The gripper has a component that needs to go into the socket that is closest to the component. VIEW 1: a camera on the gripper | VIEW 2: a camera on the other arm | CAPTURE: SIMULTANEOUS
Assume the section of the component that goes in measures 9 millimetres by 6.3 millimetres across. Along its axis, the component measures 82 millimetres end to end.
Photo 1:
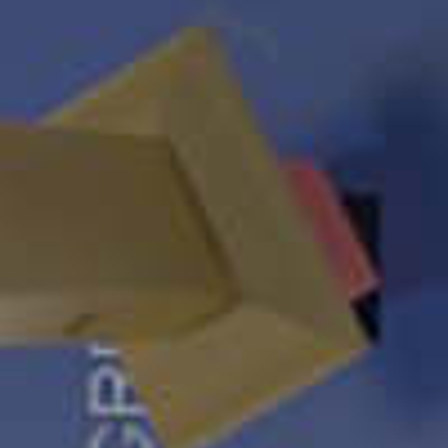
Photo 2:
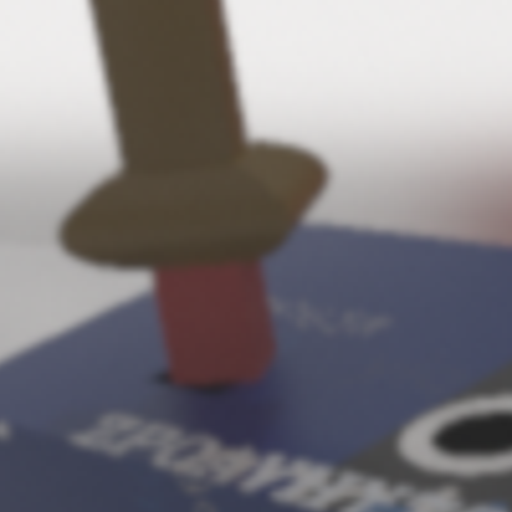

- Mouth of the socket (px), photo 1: (330, 267)
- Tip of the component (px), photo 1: (313, 247)
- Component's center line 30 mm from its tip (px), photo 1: (77, 235)
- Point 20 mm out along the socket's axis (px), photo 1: (182, 263)
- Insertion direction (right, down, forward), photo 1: [0.30, 0.00, 0.95]
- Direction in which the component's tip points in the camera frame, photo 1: [0.30, 0.00, 0.95]
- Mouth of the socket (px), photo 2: (207, 373)
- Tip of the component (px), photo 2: (225, 370)
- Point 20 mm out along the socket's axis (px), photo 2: (170, 177)
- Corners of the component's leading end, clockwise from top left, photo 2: (194, 360), (275, 355), (258, 380), (175, 384)
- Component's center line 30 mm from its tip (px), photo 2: (168, 67)
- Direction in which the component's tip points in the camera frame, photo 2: [0.20, 0.90, 0.39]
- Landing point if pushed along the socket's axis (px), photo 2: (225, 371)
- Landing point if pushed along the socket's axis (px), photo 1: (314, 247)

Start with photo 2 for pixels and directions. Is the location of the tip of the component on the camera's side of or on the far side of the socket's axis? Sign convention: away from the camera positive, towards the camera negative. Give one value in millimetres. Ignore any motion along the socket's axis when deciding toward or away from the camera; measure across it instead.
-0.3

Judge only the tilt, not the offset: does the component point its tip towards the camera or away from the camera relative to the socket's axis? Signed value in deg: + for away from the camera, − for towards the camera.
0.0

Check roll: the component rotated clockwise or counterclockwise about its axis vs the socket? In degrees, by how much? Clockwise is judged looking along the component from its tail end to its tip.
Counterclockwise, 28.3°

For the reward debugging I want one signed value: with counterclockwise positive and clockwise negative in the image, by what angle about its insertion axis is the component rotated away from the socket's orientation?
28.3°
